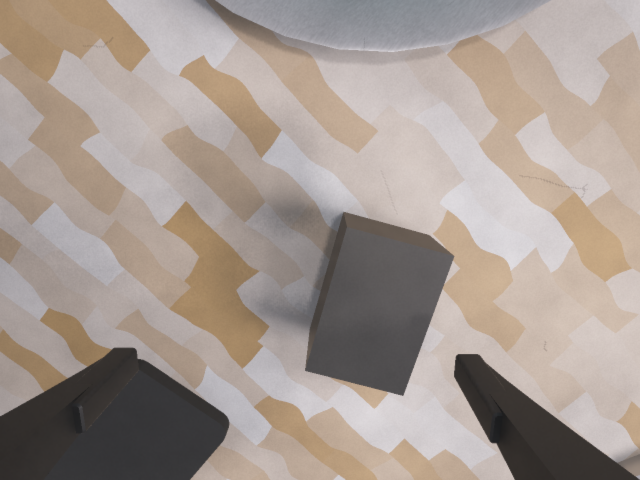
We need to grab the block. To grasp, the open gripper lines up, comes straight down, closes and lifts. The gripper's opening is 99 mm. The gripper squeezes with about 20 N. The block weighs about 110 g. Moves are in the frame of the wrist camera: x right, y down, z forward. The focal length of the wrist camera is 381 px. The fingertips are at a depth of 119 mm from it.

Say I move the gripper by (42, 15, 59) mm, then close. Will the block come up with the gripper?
Yes

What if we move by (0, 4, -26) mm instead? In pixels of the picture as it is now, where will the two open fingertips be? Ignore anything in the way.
(88, 407) and (491, 416)
